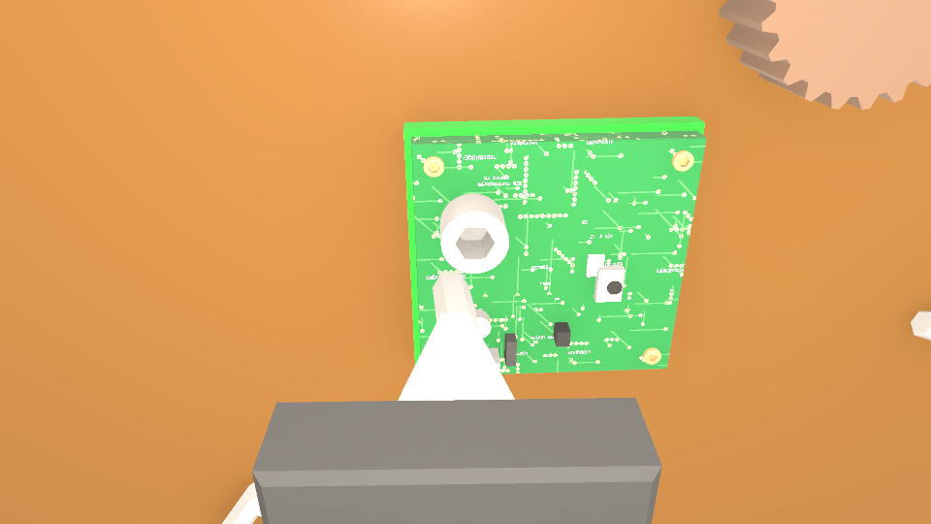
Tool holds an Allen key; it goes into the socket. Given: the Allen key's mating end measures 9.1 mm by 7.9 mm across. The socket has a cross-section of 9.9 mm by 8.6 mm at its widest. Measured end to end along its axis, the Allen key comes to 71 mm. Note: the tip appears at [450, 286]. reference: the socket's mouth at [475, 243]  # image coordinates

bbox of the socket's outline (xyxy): [456, 227, 493, 259]
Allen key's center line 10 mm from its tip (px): [453, 303]
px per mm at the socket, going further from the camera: 3.7
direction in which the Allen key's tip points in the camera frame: [-0.08, -0.38, 0.92]
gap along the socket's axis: 1.9 mm
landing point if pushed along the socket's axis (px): [450, 282]
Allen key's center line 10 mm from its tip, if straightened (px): [451, 306]
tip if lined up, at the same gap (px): [475, 246]
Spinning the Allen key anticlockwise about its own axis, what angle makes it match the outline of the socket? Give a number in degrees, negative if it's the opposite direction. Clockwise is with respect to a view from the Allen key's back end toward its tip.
0
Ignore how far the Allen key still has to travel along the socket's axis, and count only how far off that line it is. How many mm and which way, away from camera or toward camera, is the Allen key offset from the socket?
10.2 mm away from the camera.
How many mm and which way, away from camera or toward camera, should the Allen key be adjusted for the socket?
10.2 mm toward the camera.
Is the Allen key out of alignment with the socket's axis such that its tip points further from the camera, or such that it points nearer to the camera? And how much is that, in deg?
further, 5 deg
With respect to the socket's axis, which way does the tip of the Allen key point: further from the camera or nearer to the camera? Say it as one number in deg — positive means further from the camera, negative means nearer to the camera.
5
